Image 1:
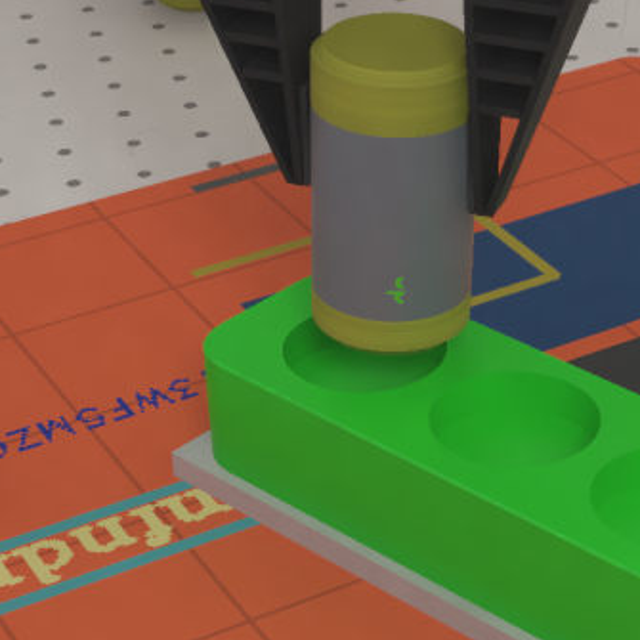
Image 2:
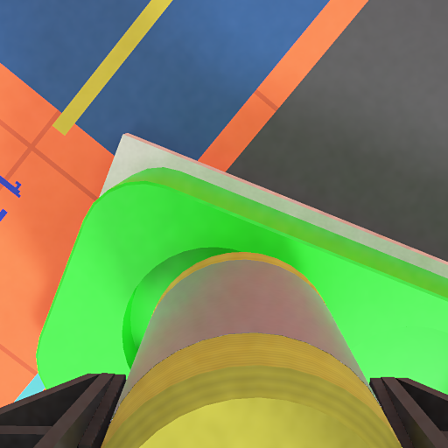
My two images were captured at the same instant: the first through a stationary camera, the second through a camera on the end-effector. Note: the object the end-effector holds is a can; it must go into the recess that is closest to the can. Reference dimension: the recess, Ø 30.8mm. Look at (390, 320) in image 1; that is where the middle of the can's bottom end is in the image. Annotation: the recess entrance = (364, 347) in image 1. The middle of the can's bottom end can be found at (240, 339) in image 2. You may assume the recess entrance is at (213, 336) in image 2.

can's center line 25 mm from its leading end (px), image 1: (393, 199)
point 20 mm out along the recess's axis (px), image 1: (361, 253)
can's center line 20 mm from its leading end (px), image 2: (243, 386)
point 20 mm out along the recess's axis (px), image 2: (205, 383)
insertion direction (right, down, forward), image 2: [-0.01, -0.15, 0.99]
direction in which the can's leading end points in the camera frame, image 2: [-0.05, -0.12, 0.99]
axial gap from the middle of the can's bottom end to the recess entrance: 6.0 mm
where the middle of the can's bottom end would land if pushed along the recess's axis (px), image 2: (241, 327)
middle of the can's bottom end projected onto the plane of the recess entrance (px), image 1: (391, 347)

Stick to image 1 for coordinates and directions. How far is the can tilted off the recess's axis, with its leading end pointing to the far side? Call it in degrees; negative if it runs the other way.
-1

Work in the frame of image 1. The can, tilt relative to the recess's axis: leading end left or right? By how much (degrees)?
2 deg left

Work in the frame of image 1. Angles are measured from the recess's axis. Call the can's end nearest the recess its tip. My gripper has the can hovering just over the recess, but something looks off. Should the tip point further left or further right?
Further right.

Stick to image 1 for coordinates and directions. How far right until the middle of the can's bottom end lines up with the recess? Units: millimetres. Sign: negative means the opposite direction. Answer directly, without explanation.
-5.0

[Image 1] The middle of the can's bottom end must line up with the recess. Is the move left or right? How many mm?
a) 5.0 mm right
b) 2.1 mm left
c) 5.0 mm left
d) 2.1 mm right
c

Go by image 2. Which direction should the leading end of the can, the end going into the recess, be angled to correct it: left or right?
right
